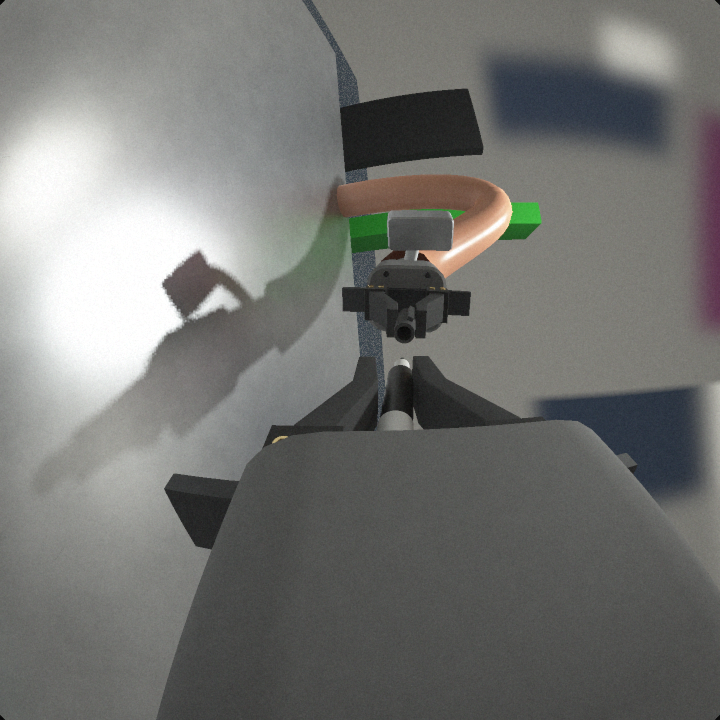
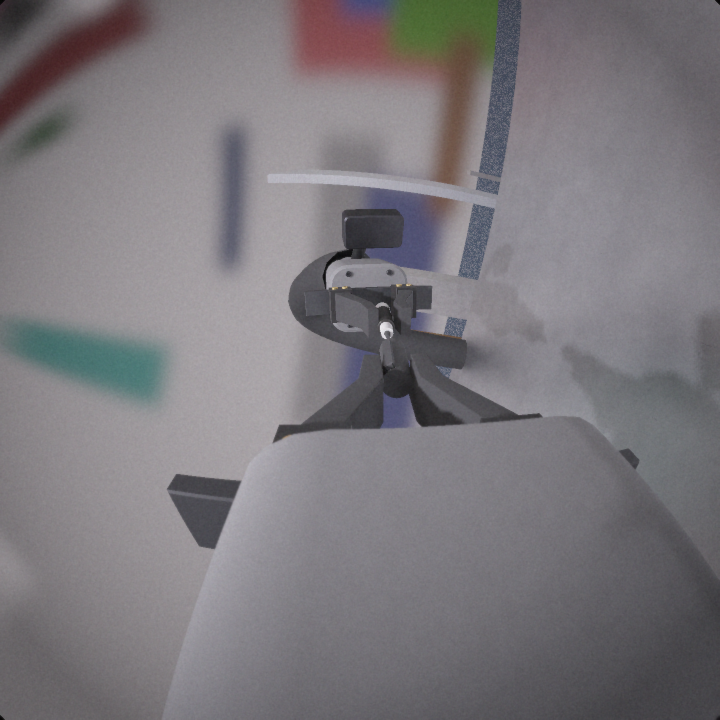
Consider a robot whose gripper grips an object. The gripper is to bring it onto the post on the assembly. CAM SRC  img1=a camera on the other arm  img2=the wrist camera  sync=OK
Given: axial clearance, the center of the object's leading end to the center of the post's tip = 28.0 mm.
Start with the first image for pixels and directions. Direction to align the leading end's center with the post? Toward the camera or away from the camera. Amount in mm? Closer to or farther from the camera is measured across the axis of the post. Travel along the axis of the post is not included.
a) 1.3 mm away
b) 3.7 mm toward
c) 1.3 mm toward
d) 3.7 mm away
d
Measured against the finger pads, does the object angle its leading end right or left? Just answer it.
left
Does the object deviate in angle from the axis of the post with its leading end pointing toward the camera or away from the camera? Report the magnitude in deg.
0°
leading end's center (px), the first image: (404, 333)
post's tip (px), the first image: (402, 359)
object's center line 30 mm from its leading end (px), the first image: (406, 319)
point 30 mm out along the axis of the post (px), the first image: (404, 338)
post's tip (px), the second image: (388, 337)
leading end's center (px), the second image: (392, 349)
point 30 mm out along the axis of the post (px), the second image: (392, 358)
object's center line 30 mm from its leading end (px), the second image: (396, 378)
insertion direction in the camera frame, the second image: [0.02, -0.39, 0.92]
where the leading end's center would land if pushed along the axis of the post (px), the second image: (388, 331)
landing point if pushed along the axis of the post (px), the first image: (402, 352)
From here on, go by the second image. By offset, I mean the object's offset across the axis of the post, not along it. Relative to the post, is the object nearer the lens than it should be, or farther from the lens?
Nearer
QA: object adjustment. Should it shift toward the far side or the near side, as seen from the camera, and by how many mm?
Far side, 3.7 mm
